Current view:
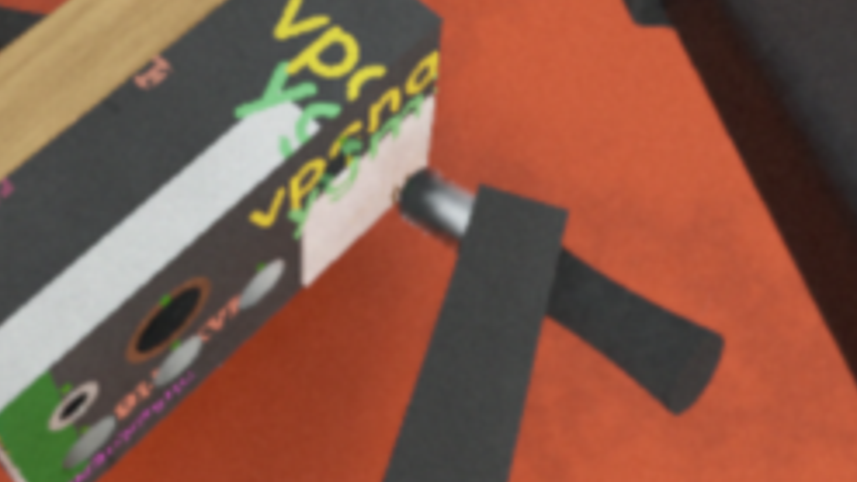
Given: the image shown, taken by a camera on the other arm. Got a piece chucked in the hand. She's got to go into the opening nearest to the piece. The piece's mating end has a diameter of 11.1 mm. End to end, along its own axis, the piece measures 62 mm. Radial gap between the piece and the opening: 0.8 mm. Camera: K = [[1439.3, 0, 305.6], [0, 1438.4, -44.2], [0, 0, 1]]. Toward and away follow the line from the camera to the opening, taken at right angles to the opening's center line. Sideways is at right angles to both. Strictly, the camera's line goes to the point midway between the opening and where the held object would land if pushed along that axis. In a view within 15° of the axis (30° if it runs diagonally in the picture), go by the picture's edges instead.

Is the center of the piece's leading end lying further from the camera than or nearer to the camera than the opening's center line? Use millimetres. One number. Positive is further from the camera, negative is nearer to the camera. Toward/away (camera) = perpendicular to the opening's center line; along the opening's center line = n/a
0.1
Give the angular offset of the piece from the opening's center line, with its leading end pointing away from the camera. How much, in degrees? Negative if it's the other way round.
15
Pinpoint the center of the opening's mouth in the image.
(341, 163)
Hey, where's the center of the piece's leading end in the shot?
(415, 191)
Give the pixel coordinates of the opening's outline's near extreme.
(333, 157)
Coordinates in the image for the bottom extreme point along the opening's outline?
(320, 188)
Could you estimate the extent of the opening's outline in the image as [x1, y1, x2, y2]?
[318, 138, 364, 189]
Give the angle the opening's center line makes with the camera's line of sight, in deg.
72
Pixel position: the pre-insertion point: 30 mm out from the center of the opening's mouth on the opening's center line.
(457, 267)
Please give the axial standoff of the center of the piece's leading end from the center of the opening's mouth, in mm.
14.6
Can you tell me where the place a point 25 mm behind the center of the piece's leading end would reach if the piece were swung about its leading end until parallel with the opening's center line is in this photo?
(516, 279)
